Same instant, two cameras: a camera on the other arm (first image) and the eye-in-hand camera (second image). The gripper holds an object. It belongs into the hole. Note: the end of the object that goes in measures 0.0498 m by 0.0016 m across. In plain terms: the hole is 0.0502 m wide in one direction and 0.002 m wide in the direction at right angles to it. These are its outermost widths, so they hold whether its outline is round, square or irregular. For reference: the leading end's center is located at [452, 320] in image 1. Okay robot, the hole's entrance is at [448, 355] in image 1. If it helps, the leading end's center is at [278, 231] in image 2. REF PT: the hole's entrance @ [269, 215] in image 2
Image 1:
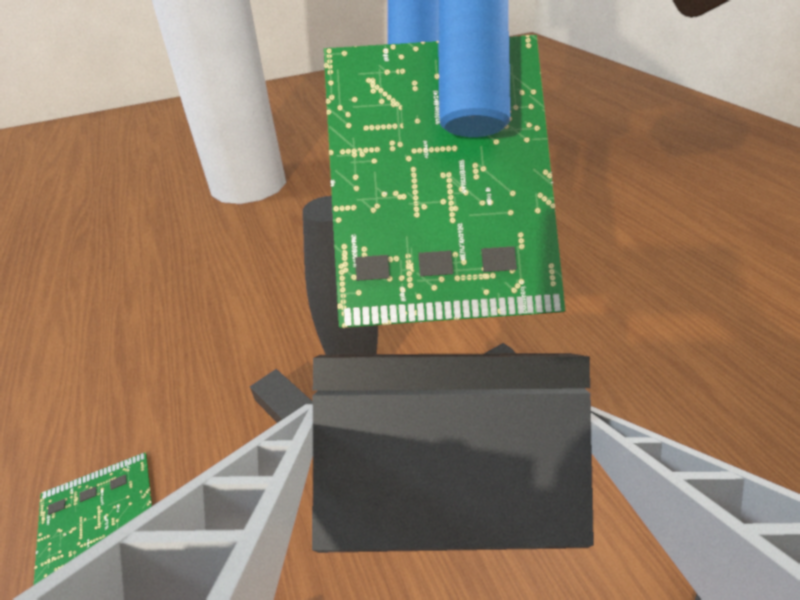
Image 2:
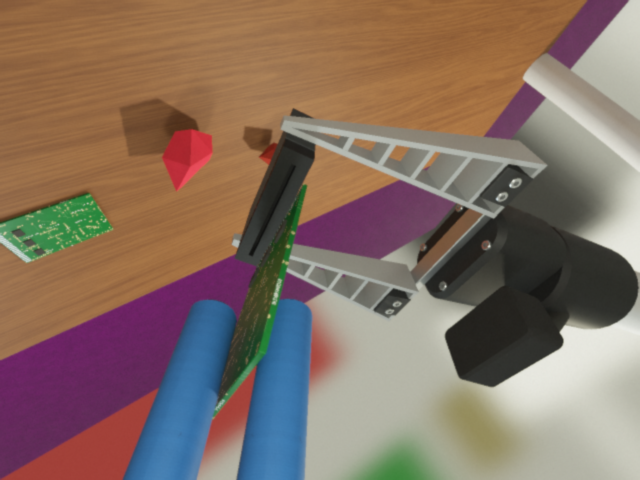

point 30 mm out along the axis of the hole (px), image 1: [447, 225]
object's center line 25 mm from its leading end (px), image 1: [443, 209]
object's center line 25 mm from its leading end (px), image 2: [264, 277]
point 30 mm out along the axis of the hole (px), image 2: [257, 266]
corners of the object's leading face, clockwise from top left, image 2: [302, 184], [307, 186], [259, 268], [256, 266]
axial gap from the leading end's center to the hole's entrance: 8.0 mm
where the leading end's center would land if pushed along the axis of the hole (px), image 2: [281, 218]
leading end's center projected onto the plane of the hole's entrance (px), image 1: [452, 356]

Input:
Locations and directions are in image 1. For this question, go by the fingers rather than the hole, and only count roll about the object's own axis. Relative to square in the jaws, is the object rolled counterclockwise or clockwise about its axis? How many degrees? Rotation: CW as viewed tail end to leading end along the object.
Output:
29 deg clockwise

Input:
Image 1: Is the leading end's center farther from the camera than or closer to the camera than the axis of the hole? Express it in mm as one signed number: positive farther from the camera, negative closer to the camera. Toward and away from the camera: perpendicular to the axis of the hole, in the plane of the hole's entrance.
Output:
-4.8

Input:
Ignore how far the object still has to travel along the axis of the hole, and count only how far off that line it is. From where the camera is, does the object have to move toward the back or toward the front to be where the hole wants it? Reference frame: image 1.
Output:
back

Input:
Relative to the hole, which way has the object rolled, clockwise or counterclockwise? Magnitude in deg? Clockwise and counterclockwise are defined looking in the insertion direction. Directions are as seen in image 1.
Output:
1 deg clockwise

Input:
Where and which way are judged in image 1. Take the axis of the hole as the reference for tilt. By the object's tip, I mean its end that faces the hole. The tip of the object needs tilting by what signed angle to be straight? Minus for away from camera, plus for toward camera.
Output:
-3°

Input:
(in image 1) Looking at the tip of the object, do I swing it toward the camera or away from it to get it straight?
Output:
Away

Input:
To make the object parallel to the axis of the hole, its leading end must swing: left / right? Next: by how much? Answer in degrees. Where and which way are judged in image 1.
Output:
4 deg left

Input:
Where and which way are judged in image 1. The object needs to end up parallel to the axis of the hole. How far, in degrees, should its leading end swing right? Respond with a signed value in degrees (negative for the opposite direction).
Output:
-4
